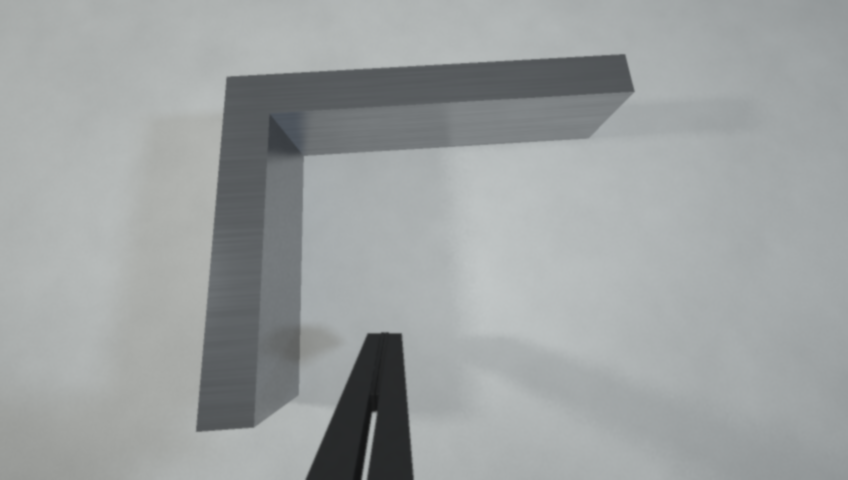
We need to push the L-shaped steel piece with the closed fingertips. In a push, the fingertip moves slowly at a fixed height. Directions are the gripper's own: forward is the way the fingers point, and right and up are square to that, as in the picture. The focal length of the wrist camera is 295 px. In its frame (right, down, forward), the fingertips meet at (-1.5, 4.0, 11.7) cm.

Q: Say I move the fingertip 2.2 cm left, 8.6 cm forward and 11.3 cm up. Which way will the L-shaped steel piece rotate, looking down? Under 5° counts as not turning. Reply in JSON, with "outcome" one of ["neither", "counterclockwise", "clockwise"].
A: {"outcome": "neither"}
